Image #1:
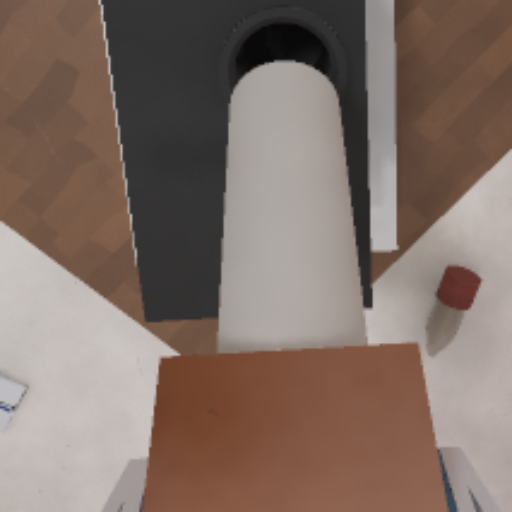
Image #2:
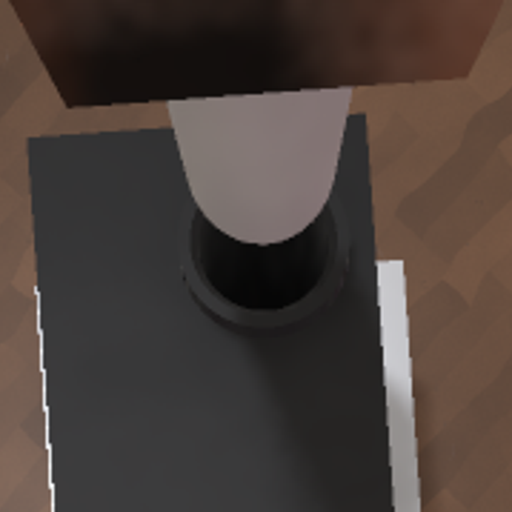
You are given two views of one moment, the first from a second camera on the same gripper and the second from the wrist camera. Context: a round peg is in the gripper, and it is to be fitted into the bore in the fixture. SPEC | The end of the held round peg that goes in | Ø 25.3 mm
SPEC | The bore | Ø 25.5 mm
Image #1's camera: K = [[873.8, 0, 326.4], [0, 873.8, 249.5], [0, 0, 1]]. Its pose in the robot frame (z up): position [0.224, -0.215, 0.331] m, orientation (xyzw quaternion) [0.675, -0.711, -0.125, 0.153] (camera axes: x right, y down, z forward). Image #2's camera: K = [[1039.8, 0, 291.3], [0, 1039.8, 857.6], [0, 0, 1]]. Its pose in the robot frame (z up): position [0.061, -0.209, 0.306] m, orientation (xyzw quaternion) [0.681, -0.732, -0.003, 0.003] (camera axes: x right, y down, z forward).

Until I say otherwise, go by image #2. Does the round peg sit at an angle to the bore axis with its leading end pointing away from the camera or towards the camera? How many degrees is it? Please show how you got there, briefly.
If it were straight, the round peg would be seen about 33° from end-on
It's seen about 14° from end-on
Its rear end leans 33 - 14 = 19° towards the camera, so its leading end points away from the camera
Final answer: 19° away
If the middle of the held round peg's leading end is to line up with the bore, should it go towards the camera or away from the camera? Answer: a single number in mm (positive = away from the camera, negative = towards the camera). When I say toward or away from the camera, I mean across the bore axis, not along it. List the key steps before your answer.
Leading end at [260, 157], bore at [263, 240]
Gap along the axis ≈ 28.3 mm
Pushed straight in, it lands at [264, 254]
Its miss has a component of 14.1 px towards the camera
Scale that way ≈ 5.2 px/mm
Offset = 14.1 / 5.2 = 2.7 mm
Final answer: +2.7
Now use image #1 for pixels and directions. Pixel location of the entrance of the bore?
[283, 73]
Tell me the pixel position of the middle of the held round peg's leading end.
[284, 109]
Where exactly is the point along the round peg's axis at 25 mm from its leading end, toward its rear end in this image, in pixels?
[287, 174]
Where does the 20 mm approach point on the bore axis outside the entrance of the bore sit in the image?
[283, 90]
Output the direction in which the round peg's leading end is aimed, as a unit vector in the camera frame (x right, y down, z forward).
[-0.05, -0.67, 0.74]
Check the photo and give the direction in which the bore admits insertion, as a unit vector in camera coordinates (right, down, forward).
[-0.05, -0.38, 0.92]
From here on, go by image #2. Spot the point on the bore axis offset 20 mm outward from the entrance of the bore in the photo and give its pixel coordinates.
[260, 173]
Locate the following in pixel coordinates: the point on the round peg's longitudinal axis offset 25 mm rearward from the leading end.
[258, 105]
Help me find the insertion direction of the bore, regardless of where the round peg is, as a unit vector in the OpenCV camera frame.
[0.00, -0.01, 1.00]
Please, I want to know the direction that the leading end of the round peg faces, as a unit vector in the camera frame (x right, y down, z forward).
[-0.02, -0.34, 0.94]
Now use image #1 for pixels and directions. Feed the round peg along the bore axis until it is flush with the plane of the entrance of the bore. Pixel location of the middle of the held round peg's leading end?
[284, 83]
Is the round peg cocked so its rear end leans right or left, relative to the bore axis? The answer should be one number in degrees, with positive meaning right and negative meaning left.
0
